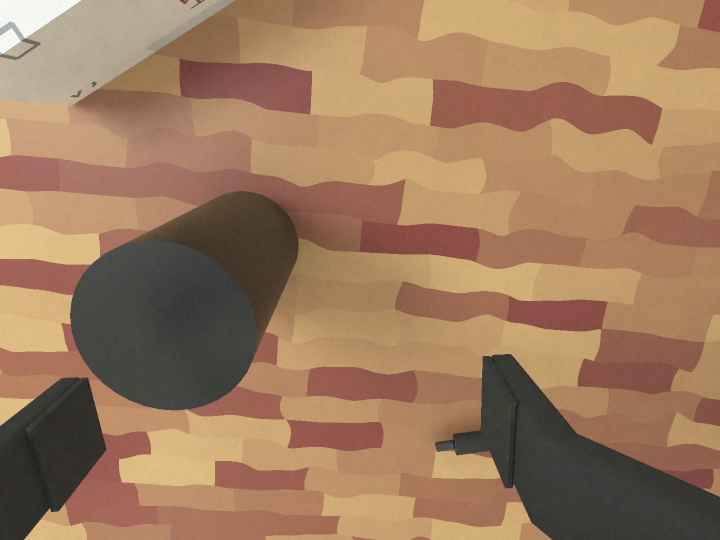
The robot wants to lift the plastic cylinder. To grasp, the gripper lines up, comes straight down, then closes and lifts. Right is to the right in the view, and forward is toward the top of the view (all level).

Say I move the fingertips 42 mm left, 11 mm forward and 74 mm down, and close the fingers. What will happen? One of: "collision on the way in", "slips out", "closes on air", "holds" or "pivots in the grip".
holds

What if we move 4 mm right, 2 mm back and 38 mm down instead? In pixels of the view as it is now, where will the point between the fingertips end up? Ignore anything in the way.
(319, 339)

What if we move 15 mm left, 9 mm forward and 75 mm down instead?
(275, 272)

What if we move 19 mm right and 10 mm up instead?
(370, 428)
